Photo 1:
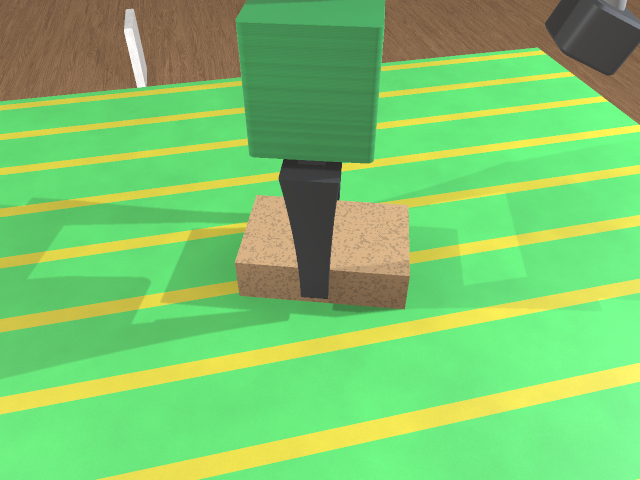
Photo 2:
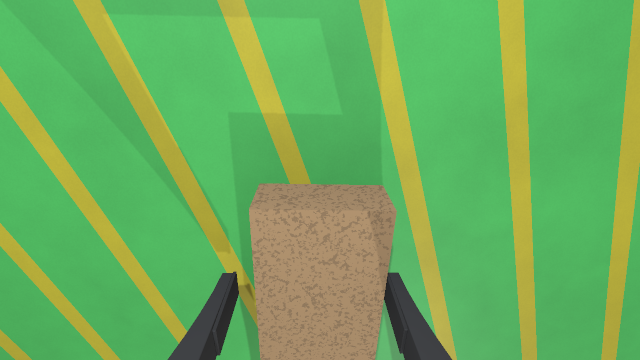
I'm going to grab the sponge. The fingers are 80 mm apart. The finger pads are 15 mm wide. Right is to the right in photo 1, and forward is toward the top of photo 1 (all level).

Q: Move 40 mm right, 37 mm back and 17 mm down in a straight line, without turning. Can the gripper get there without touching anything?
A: No
